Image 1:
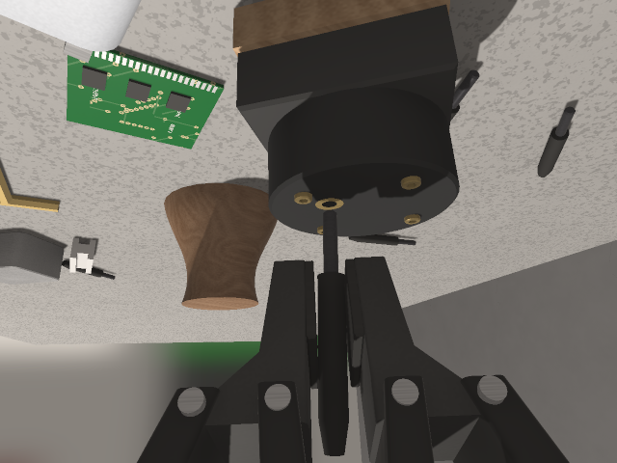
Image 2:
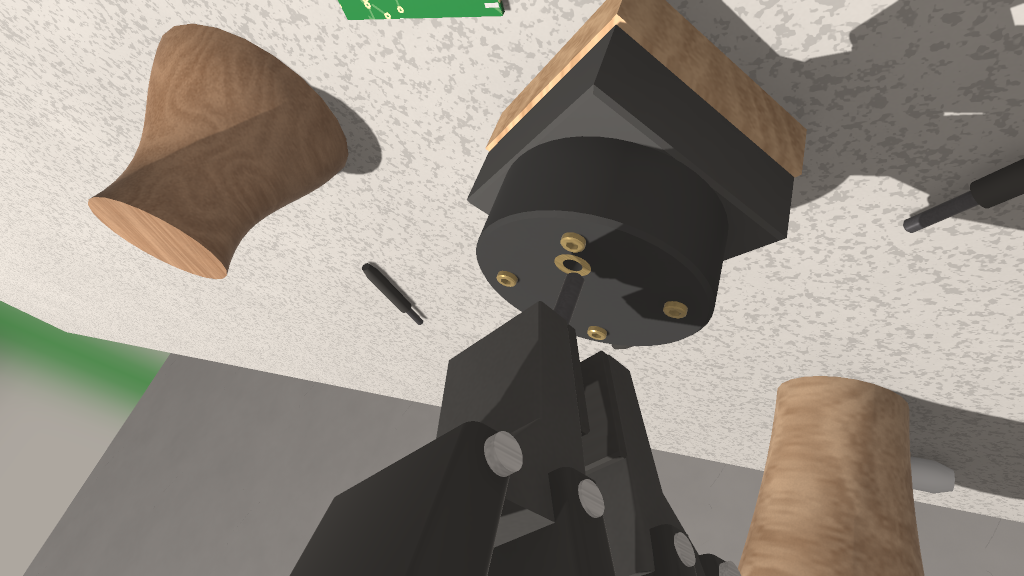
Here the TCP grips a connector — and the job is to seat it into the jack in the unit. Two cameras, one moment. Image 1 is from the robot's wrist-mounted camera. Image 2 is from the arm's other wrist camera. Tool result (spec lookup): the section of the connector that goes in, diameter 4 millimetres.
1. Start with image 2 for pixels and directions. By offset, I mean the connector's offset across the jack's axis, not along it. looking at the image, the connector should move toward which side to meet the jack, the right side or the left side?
the left side
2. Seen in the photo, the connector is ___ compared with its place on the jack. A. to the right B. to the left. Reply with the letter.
A
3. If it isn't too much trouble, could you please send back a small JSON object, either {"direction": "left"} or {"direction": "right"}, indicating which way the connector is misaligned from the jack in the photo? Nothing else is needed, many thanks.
{"direction": "right"}
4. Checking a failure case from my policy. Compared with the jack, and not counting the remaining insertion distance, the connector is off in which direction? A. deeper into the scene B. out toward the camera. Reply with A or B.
B
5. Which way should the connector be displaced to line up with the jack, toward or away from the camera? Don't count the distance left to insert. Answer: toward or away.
away
